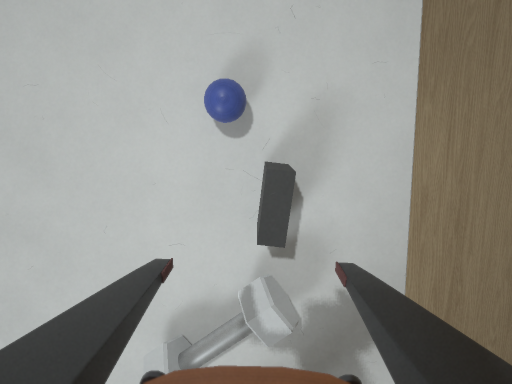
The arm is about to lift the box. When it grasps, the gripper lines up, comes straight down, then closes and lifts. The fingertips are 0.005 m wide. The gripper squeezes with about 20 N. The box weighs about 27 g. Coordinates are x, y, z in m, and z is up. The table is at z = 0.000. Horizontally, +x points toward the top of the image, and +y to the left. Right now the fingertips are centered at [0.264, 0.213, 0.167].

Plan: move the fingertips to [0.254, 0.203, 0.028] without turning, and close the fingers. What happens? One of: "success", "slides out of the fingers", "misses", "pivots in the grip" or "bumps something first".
success

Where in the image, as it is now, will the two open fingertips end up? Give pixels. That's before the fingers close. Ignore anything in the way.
[225, 207] and [306, 208]

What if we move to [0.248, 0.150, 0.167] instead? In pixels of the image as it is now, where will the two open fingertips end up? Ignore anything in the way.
[298, 292] and [456, 295]

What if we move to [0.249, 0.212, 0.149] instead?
[186, 271] and [327, 274]

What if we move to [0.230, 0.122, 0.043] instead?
[308, 235] and [392, 237]

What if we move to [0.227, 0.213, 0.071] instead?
[208, 250] and [301, 252]
